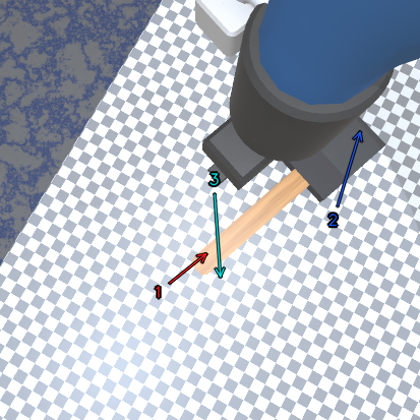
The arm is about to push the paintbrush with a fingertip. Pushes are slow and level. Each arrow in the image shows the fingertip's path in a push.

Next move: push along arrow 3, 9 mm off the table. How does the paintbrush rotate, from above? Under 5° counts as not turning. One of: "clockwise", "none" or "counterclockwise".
counterclockwise
